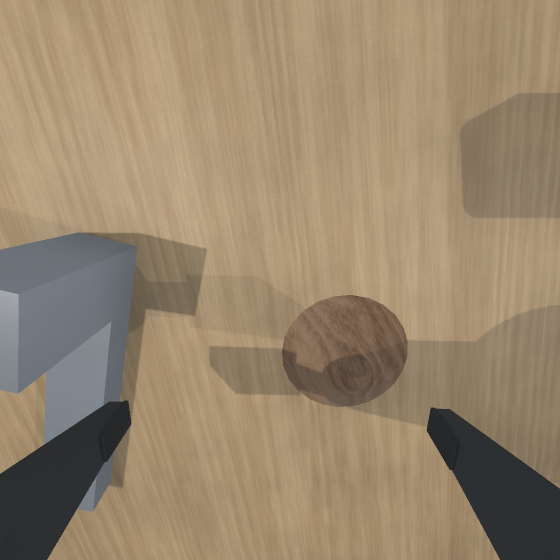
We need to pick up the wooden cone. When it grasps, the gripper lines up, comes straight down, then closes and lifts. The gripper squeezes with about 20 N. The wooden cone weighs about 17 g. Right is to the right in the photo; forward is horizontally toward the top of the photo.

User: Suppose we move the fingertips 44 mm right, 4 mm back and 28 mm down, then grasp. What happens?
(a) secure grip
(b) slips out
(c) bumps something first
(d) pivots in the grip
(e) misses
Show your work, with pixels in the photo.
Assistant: Open fingertips: (256, 377) and (497, 382)
Their height above the table: 21 mm
Way in: clear.
The fingers overlap it by 2 mm from their tips.
They meet a corner or a slope.
That's too steep for friction to hold.
Answer: b
